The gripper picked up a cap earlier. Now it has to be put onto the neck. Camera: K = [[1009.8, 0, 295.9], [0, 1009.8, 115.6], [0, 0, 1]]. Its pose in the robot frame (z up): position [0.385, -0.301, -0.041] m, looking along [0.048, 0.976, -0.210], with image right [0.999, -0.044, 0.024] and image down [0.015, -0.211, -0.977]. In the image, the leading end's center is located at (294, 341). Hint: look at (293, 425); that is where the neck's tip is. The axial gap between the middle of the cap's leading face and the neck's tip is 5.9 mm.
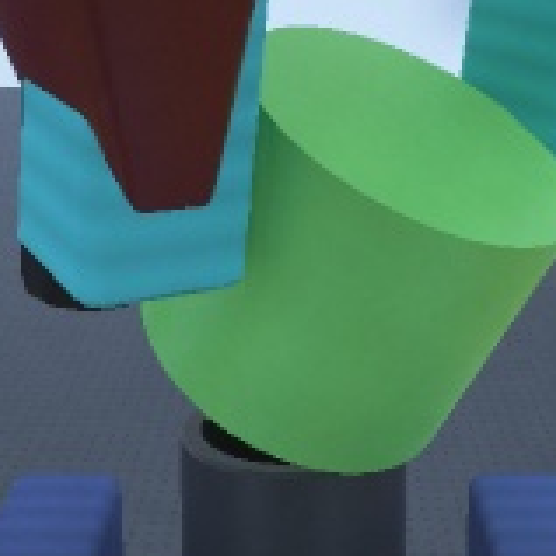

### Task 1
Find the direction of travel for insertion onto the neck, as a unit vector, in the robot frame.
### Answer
[0.02, -0.13, -0.99]

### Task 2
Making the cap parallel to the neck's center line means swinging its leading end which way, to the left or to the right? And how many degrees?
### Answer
right, 24°

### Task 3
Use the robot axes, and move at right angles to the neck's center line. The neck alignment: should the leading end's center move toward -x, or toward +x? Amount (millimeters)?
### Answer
0 mm

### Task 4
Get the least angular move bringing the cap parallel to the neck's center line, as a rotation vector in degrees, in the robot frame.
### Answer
[-23, -23, 2]

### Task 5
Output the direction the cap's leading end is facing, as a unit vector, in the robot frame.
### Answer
[-0.37, 0.27, -0.89]

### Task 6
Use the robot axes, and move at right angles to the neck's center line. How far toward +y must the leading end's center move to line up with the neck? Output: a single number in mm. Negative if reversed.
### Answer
0

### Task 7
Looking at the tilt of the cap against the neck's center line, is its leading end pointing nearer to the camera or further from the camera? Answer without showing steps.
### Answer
further
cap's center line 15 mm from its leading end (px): (392, 165)
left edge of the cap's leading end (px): (141, 290)
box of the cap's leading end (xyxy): [140, 234, 439, 476]
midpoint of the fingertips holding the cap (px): (359, 229)
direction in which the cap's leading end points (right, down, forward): [-0.40, 0.81, 0.43]
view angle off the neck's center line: 68°
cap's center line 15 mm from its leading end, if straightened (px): (293, 118)
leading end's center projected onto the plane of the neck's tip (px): (294, 426)
